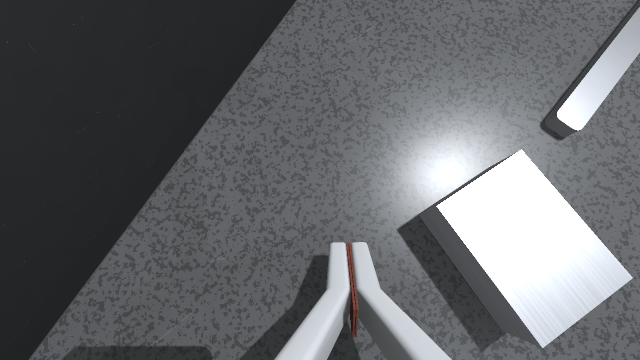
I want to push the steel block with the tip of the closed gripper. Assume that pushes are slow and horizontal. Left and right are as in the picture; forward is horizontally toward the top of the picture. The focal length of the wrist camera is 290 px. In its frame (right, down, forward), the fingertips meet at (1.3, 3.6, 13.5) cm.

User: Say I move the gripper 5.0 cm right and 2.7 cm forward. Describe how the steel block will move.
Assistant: It slides, and turns clockwise by about 25° (seen from above).
